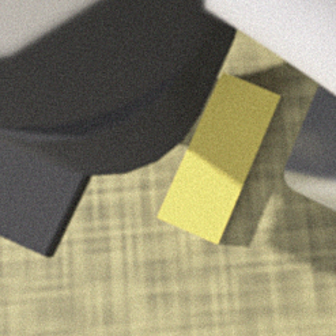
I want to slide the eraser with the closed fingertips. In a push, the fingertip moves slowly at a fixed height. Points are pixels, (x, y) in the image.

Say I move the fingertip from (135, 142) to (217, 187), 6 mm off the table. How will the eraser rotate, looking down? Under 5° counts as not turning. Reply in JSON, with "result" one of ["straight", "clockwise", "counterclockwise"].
{"result": "counterclockwise"}
